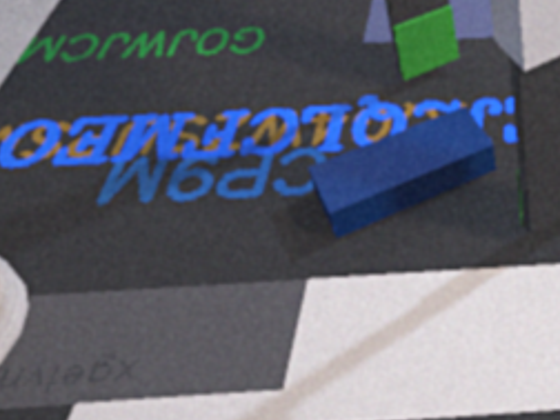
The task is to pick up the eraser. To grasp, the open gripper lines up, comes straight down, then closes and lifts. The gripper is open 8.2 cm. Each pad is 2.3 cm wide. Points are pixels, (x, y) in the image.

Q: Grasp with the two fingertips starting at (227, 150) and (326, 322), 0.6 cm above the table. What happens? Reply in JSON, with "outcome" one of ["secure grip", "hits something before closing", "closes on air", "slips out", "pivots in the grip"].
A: {"outcome": "closes on air"}
